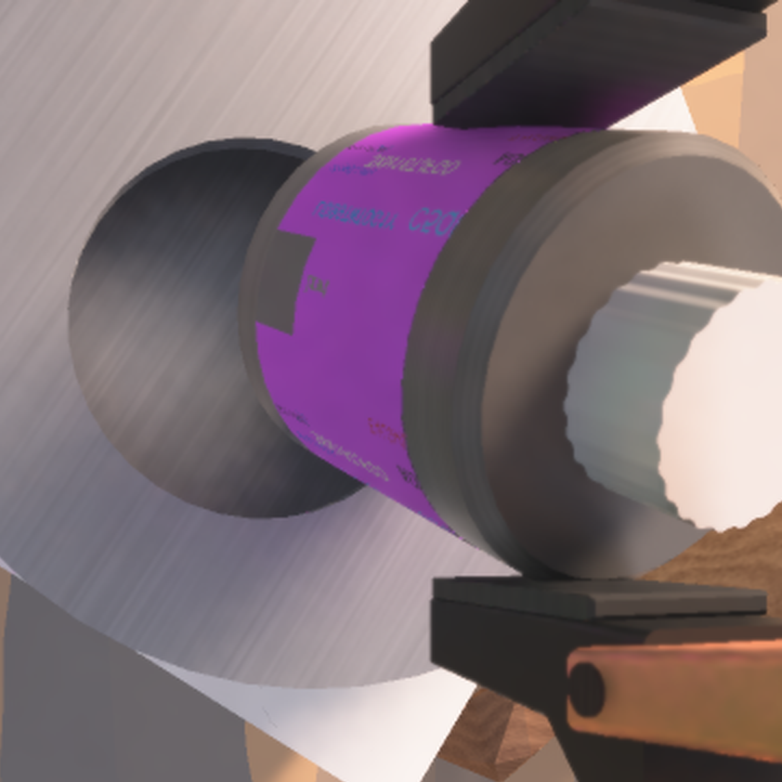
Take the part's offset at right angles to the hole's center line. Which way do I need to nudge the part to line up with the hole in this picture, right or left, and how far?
Left, 14.9 mm
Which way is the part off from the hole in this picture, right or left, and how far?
Right, 14.9 mm
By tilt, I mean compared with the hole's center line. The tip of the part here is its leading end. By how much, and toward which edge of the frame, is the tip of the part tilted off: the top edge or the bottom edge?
20° toward the top edge
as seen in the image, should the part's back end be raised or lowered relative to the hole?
it should be raised.
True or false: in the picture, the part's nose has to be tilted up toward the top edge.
False
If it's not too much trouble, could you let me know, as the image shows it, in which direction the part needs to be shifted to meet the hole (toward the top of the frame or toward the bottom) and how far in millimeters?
Toward the bottom of the frame, 2.2 mm
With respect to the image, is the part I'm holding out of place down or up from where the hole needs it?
up
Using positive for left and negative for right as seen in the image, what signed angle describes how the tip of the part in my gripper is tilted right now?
14°
